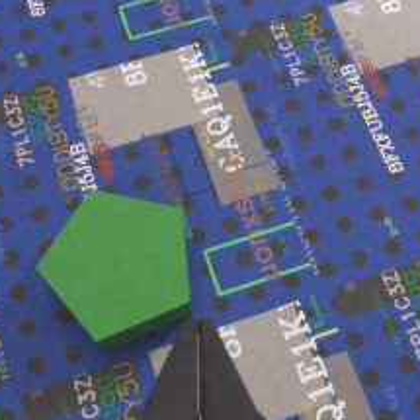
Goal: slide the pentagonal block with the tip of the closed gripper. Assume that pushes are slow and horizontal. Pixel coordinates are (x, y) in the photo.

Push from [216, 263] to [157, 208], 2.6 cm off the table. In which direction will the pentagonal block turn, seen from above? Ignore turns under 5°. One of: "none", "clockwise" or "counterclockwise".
counterclockwise
